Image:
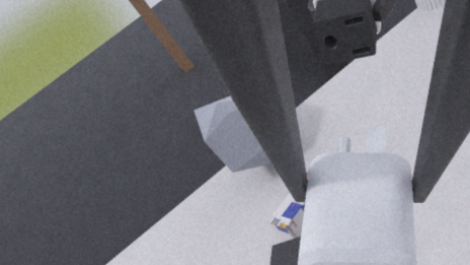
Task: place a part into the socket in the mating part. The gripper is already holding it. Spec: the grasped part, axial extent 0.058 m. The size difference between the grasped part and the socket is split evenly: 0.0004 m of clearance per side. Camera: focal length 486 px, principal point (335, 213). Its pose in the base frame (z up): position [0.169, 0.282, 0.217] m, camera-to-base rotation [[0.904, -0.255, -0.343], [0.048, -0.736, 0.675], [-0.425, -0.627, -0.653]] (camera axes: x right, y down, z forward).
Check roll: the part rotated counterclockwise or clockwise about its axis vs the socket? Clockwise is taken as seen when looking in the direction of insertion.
clockwise

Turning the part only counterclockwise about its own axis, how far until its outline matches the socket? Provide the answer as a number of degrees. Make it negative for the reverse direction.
13.8
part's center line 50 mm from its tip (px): (357, 257)

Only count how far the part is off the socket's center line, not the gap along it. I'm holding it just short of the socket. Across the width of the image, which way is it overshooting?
To the right.

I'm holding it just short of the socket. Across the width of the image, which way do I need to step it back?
To the left.
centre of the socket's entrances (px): (344, 39)

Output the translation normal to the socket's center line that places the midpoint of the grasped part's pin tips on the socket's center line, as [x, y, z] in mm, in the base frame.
[-1.0, -0.9, 18.0]
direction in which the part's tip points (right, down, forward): [0.06, -0.78, 0.63]
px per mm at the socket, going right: 2.6

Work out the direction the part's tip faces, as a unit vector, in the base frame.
[0.03, 1.00, 0.06]
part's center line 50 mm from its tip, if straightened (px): (353, 257)

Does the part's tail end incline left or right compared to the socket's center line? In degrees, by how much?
right, 1.2°
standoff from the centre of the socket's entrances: 39 mm
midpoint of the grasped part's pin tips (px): (361, 140)

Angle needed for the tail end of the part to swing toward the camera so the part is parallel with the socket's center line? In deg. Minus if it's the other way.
-0.4
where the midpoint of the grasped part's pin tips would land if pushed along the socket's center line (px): (365, 75)
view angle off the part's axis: 42.7°

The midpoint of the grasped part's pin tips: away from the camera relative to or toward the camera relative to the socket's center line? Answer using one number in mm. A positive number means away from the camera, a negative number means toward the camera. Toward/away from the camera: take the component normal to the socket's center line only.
15

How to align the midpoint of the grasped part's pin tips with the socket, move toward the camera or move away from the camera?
toward
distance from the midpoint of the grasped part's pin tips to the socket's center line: 18 mm
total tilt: 1.3°
